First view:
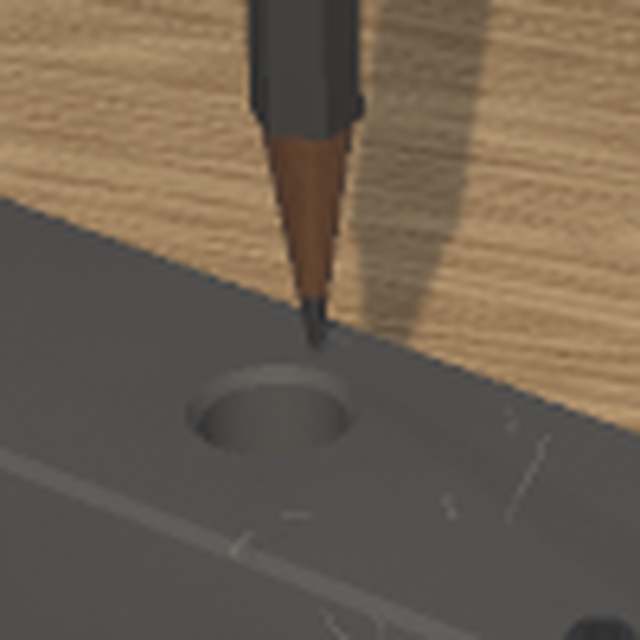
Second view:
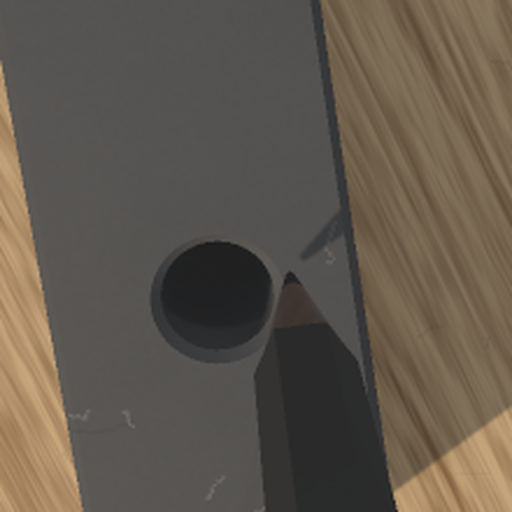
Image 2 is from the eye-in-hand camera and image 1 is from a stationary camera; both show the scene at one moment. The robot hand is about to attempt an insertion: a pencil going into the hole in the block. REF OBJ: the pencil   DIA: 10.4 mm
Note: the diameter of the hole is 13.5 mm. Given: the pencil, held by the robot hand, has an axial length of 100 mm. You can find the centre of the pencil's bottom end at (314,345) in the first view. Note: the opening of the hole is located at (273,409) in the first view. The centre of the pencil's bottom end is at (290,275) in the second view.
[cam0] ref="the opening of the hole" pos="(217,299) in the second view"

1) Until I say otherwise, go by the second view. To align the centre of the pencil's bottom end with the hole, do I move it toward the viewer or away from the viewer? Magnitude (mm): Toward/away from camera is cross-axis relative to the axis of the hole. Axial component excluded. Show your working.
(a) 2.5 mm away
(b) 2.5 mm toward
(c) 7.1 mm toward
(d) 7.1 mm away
The second view: leading end at (290,275), hole at (217,299)
The first view: leading end at (314,345), hole at (273,409)
Let g be the gap along the axis, d the offset away from the second view's camera, and s the offset to the right in the second view
s ≈ 8.8 mm
In the second view it looks -2.3 mm out along the axis: 0.36 g + 0.93 d - 0.07 s = -2.3
In the first view it looks 5.7 mm out along the axis: 0.86 g - 0.35 d + 0.38 s = 5.7
Solving: g = 1.7 mm, d = -2.5 mm
=> a

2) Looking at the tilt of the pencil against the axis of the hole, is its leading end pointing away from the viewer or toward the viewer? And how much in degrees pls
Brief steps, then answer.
If it were straight, the pencil would be seen about 20° from end-on
It's seen about 22° from end-on
Its tail end leans 22 - 20 = 2° away from the viewer, so its leading end points toward the viewer
=> 2° toward

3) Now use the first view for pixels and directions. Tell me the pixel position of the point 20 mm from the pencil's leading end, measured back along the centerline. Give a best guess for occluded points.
(308,157)

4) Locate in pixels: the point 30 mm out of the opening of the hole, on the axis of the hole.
(258,119)

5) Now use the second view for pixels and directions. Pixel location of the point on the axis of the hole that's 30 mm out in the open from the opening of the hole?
(222,413)

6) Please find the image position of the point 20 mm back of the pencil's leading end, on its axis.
(302,348)

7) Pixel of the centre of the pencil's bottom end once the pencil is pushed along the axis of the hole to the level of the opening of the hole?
(288,270)

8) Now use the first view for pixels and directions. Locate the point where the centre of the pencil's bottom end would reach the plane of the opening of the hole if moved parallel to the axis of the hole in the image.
(315,362)

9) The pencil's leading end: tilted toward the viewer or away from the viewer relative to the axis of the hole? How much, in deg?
1° away

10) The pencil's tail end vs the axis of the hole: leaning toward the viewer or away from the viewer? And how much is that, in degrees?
1° toward
